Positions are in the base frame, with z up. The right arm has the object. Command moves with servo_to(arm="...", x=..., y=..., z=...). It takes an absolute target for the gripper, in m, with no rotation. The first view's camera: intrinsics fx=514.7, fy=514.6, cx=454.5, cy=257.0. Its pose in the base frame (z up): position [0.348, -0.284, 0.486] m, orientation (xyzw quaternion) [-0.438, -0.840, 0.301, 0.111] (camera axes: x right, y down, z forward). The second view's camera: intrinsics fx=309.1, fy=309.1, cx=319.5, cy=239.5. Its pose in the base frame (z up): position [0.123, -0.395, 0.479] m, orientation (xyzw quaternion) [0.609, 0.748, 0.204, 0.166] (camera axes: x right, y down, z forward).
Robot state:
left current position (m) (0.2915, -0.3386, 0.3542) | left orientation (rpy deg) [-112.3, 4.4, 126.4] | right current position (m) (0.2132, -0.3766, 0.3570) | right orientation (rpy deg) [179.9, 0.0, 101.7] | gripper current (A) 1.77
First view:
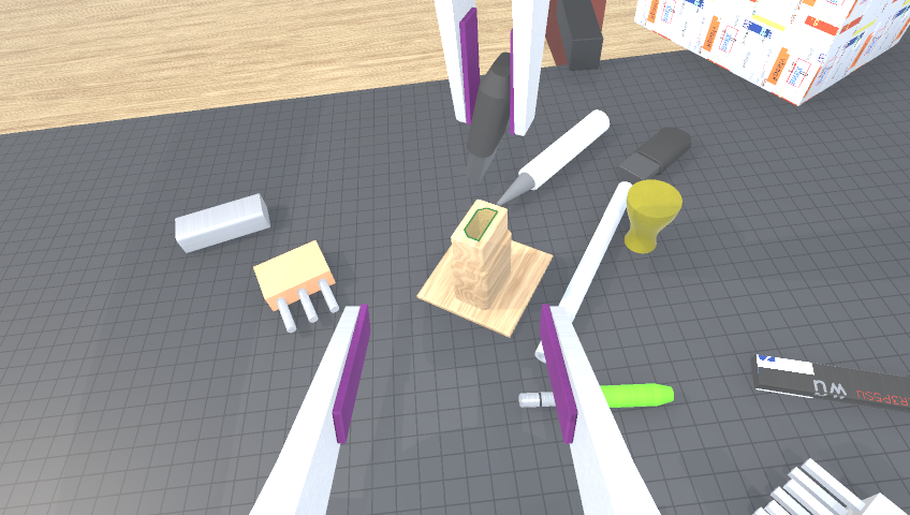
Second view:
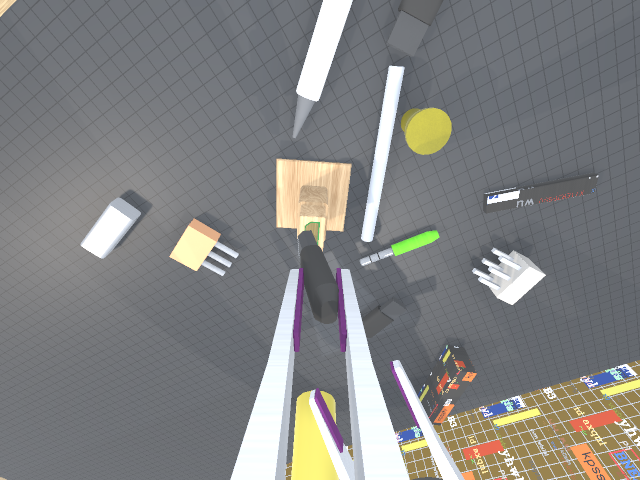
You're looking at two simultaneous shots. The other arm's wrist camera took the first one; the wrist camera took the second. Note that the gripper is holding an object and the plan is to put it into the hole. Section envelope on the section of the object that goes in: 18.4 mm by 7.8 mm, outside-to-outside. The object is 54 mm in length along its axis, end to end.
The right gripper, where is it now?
(0.2132, -0.3766, 0.3570)
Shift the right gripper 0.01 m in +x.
servo_to(arm="right", x=0.2232, y=-0.3766, z=0.3570)
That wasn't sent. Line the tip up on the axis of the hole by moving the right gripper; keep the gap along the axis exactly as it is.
servo_to(arm="right", x=0.2215, y=-0.3717, z=0.3570)
